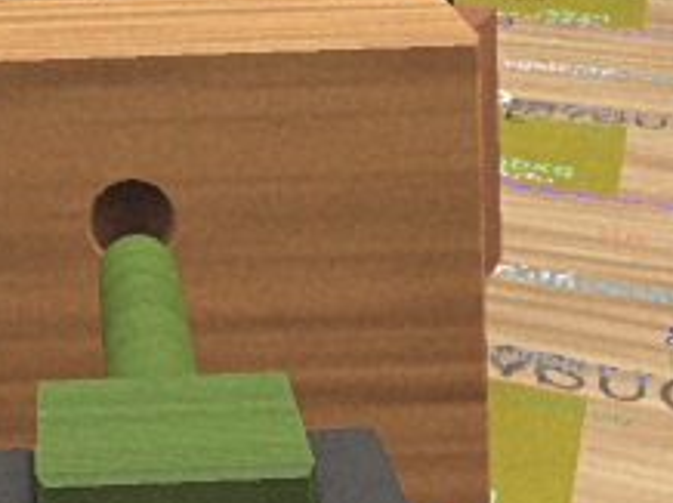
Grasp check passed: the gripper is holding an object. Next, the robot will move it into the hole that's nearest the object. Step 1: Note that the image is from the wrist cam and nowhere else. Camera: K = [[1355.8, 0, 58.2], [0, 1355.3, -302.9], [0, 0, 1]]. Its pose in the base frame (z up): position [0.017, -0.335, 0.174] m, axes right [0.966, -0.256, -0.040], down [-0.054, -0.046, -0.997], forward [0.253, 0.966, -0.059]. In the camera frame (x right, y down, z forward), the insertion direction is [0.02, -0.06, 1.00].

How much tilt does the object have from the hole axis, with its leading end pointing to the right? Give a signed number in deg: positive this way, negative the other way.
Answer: -1

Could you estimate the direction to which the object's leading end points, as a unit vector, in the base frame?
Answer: [0.25, 0.97, -0.03]

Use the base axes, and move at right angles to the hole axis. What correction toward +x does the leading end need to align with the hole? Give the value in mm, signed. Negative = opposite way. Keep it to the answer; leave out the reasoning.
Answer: 0.1

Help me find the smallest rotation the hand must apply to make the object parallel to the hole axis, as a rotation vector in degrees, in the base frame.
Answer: [2, 0, -1]

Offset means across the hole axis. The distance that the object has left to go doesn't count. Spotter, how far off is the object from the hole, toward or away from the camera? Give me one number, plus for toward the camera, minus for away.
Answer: +3.4 mm

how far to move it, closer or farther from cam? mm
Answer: farther, 3.4 mm

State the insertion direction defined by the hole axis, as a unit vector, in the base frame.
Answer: [0.27, 0.96, 0.00]
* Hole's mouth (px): [132, 222]
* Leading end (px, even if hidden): [137, 269]
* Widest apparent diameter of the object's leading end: 57 px
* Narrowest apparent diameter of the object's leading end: 56 px
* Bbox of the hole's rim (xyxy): [90, 181, 175, 264]
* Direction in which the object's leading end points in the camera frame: [0.00, -0.03, 1.00]
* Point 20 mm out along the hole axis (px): [141, 327]

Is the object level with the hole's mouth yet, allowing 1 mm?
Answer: No
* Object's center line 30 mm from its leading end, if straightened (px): [155, 488]
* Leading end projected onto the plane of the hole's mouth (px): [130, 189]
